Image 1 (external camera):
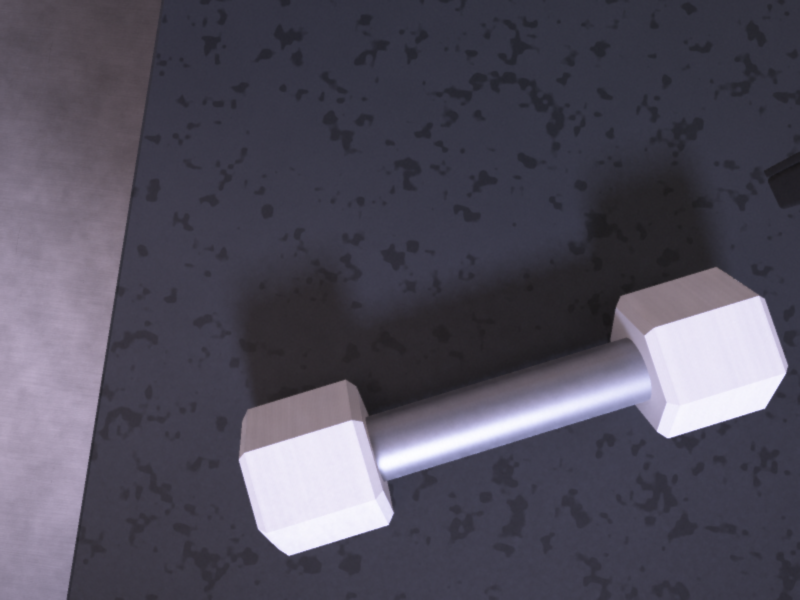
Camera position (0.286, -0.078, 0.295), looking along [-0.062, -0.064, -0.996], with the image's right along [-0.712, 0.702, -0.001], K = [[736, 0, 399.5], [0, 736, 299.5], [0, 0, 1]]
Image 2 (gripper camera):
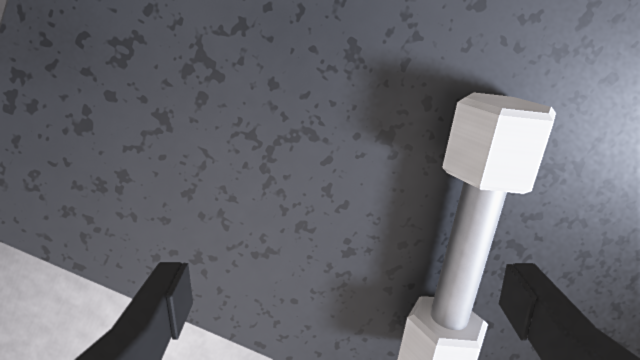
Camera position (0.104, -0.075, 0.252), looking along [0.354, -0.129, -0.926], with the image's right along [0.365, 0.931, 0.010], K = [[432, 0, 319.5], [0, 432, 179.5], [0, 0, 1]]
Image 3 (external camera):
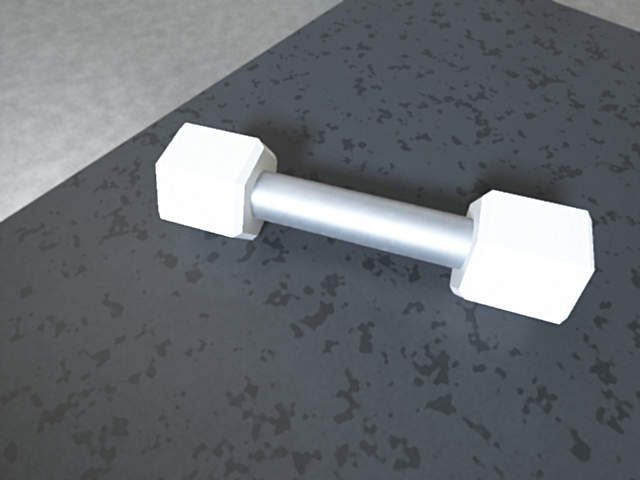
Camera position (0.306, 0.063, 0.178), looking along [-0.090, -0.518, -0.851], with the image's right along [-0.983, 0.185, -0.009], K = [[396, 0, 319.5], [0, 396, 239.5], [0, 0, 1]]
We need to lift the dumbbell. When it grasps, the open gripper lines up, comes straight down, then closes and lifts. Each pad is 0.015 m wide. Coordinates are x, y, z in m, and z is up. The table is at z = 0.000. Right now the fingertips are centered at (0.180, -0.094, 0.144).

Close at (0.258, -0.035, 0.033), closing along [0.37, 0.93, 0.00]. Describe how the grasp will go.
It slips out of the fingers as they lift.
